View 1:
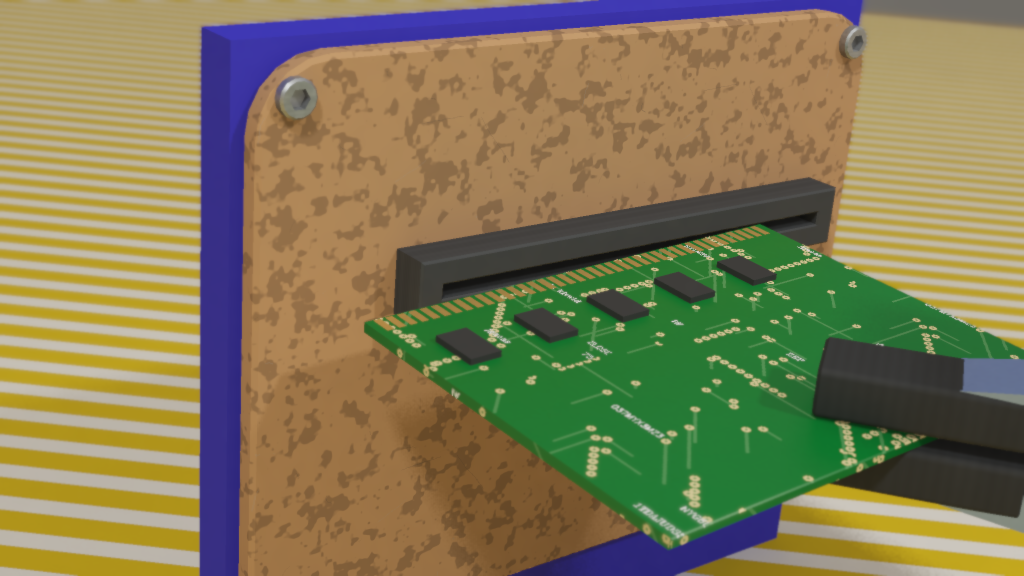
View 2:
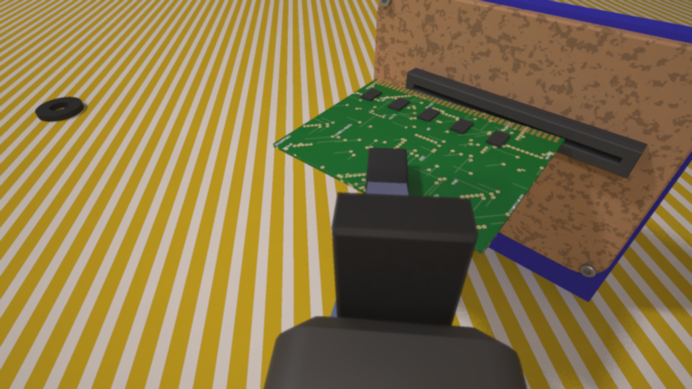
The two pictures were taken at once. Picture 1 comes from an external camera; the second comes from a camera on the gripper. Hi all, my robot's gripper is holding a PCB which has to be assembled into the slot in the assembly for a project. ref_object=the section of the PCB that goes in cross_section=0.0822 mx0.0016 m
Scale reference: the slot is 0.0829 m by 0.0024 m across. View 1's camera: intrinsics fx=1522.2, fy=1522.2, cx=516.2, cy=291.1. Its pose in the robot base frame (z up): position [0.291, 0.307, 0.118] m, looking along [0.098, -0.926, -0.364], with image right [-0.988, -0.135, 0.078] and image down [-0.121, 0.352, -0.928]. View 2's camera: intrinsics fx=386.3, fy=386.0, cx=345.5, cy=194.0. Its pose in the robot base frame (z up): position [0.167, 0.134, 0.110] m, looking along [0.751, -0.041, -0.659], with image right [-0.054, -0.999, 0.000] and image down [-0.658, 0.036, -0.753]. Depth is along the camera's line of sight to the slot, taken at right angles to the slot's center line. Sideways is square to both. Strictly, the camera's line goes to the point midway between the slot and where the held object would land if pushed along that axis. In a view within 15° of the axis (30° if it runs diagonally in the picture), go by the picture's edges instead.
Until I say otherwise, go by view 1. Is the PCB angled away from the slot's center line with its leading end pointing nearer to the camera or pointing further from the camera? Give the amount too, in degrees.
nearer, 3°
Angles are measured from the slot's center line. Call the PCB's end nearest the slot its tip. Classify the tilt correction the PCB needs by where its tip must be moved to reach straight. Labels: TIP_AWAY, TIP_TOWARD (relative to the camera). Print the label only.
TIP_AWAY
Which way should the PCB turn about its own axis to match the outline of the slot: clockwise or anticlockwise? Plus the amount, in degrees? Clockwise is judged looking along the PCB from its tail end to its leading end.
clockwise, 1°
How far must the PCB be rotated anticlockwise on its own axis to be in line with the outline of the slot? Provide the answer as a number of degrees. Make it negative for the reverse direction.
-1
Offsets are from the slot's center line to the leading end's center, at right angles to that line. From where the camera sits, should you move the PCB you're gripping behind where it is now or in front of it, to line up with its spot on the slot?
Behind
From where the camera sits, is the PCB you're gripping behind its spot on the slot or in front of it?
In front
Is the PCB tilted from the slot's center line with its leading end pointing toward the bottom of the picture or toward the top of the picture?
up
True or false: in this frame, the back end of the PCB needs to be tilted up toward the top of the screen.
True
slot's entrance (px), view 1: x=648, y=251
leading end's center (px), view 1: x=580, y=272
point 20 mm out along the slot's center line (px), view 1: x=733, y=292
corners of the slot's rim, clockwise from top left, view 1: x=450, y=283, x=814, y=213, x=812, y=225, x=449, y=298
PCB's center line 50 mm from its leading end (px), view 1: x=820, y=408
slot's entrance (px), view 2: x=502, y=118
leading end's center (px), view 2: x=457, y=106
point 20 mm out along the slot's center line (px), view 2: x=477, y=140
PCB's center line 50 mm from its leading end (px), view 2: x=384, y=169
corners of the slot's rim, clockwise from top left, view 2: x=415, y=85, x=618, y=157, x=614, y=162, x=415, y=90
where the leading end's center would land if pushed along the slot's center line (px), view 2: x=462, y=103
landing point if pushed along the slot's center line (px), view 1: x=567, y=265
